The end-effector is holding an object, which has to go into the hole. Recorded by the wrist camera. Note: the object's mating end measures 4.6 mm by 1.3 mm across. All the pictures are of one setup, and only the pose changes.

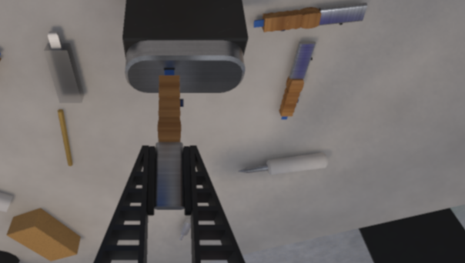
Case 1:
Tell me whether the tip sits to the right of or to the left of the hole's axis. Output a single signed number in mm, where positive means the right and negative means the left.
0.0

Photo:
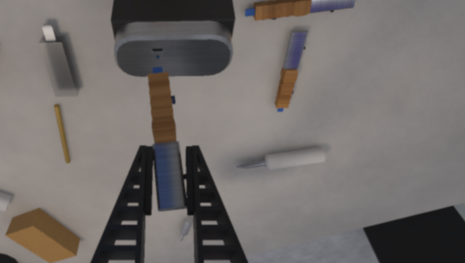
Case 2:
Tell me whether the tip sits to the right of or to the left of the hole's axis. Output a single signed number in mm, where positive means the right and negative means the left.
0.2

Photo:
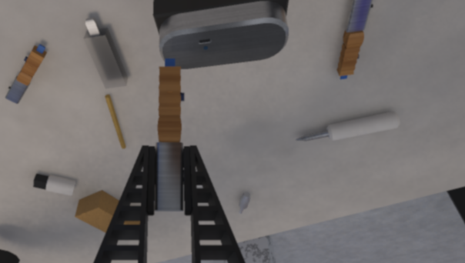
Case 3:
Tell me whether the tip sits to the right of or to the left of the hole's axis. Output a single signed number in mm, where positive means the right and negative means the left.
-15.7

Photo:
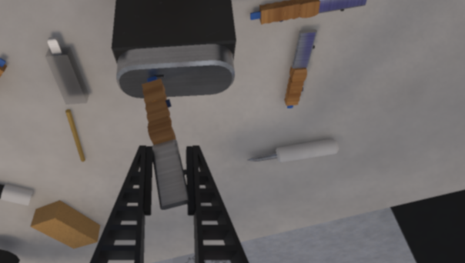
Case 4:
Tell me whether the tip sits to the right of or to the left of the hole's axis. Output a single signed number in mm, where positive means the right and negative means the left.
-3.4

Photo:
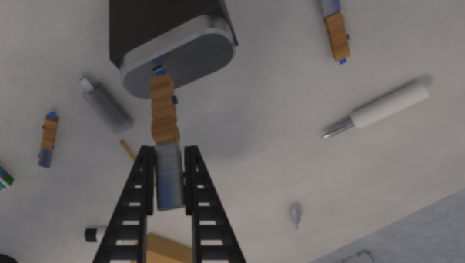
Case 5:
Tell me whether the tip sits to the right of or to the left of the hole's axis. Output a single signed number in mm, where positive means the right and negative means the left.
1.4

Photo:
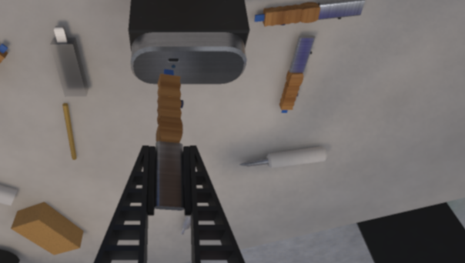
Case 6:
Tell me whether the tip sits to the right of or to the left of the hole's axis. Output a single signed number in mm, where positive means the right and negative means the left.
-2.3

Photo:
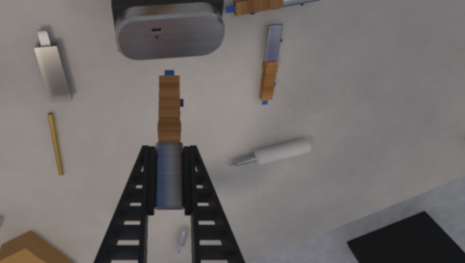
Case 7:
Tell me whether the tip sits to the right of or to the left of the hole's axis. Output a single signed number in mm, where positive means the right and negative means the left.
3.0

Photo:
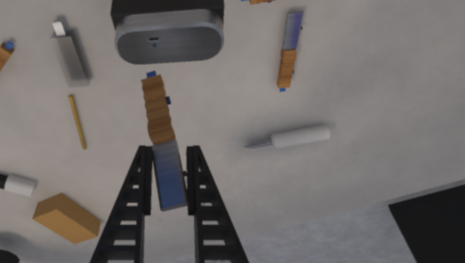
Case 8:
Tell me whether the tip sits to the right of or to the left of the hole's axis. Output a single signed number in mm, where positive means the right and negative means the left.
-0.7
